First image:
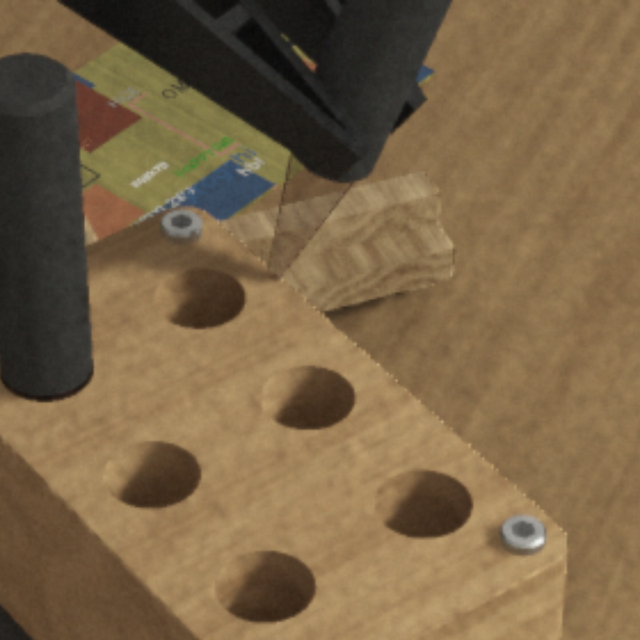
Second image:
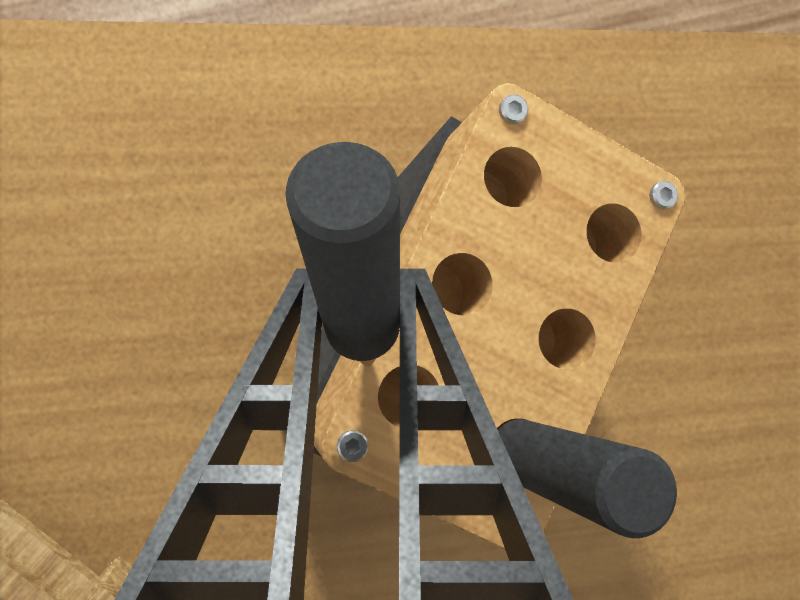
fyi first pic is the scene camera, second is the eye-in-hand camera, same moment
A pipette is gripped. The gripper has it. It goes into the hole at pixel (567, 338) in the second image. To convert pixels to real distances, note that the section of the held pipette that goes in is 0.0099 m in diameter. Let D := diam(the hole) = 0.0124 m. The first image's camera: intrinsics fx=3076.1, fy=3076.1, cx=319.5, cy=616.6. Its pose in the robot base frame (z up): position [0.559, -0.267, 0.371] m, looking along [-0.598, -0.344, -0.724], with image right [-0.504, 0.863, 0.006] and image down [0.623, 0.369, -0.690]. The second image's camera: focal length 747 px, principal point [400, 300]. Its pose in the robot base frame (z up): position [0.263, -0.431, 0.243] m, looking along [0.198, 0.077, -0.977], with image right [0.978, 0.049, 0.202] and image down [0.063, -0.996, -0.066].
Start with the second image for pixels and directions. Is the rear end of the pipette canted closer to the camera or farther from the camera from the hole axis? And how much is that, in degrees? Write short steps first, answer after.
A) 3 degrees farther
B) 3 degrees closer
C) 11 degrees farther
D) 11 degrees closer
Tip at [367, 361]
50 mm back along its center line: [352, 254]
If it were straight, that would be at [431, 367]
The difference has a component of 74.9 px closer to the camera
At about 7.78 px/mm, that's 74.9 / 7.78 = 9.6 mm
Its rear end leans asin(9.6 / 50) = 11° that way, so its tip points farther from the camera
Final answer: D

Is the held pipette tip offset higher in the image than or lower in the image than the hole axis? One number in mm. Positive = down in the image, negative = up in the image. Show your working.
Tip at [367, 361], hole at [567, 338]
Gap along the axis ≈ 0.5 mm
Pushed straight in, it lands at [367, 361]
Its miss has a component of 22.2 px down in the image
Scale that way ≈ 5.1 px/mm
Offset = 22.2 / 5.1 = 4.4 mm
Final answer: 4.4

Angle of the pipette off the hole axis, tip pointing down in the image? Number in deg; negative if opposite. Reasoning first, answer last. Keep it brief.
Tip at [367, 361]
50 mm back along its center line: [352, 254]
If it were straight, that would be at [431, 367]
The difference has a component of 114.1 px up in the image
At about 7.92 px/mm, that's 114.1 / 7.92 = 14.4 mm
Its rear end leans asin(14.4 / 50) = 17° that way, so its tip points down in the image
Final answer: 17

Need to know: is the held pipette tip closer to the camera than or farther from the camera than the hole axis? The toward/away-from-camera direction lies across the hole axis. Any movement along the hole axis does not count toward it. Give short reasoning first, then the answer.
The second image: tip at [367, 361], hole at [567, 338]
The first image: tip at [273, 275], hole at [152, 474]
Let g be the gap along the axis, d the offset away from the second image's camera, and s the offset downward in the second image
s ≈ 4.4 mm
In the second image it looks -37.2 mm out along the axis: 0.41 g + 0.91 d - 0.03 s = -37.2
In the first image it looks 26.1 mm out along the axis: 0.72 g - 0.59 d + 0.36 s = 26.1
Solving: g = 0.5 mm, d = -41.0 mm
Final answer: closer
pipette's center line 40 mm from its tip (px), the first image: [380, 39]
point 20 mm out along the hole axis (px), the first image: [146, 355]
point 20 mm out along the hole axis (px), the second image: [615, 337]
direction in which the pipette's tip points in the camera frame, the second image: [0.00, 0.35, 0.94]
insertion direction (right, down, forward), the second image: [-0.20, 0.07, 0.98]
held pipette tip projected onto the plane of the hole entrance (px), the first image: [273, 278]

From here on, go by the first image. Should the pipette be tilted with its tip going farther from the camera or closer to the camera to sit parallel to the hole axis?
farther

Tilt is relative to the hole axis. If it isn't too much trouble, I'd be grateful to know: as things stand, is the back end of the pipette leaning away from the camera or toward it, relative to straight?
Away
